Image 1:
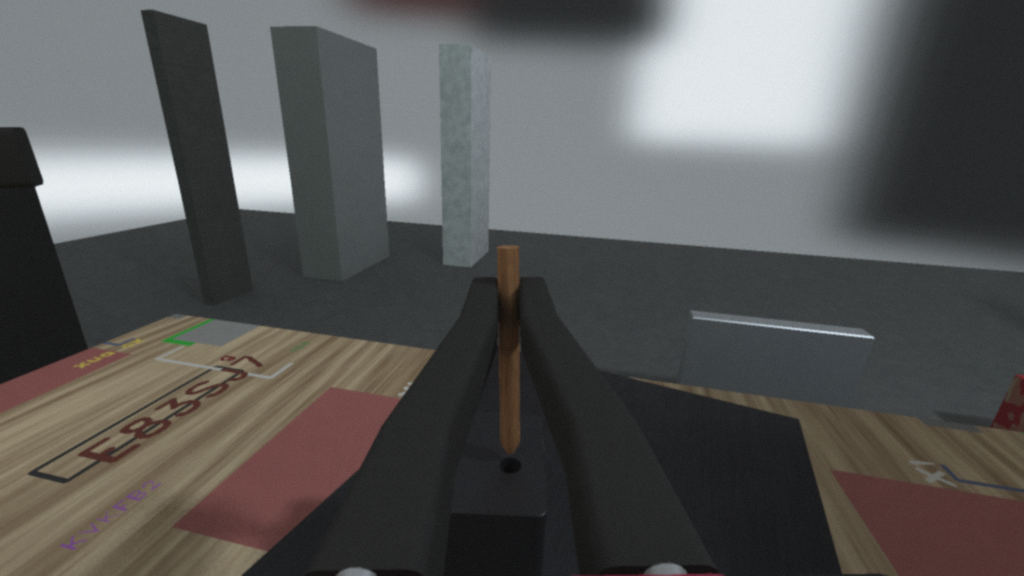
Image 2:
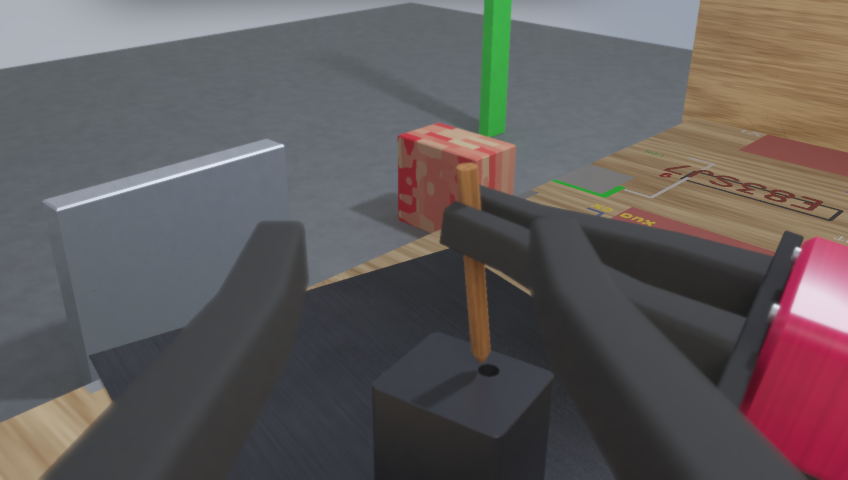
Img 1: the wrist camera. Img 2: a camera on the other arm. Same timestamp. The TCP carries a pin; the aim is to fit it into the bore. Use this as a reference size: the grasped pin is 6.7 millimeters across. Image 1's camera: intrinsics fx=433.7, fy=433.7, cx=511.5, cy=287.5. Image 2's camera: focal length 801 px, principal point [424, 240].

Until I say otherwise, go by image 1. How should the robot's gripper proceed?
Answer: Tilt the pin's upper end 3° to the right and 5° toward the viewer, pivoting on its leading end. Shift the pin 2.8 mm toward the viewer. Then guide it straight in.
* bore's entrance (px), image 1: [510, 465]
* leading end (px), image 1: [510, 452]
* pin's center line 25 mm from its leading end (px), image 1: [509, 385]
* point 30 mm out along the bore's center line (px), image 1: [513, 389]
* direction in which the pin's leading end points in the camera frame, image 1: [0.01, 0.97, 0.25]
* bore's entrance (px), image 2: [488, 370]
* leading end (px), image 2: [481, 360]
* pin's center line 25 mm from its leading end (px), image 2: [476, 297]
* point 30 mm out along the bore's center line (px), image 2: [492, 294]
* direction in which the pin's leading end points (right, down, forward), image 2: [0.09, 0.90, 0.42]
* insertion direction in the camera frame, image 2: [-0.01, 0.90, 0.43]
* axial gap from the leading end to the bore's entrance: 3.2 mm
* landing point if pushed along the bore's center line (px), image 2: [481, 368]
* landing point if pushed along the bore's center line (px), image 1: [509, 459]
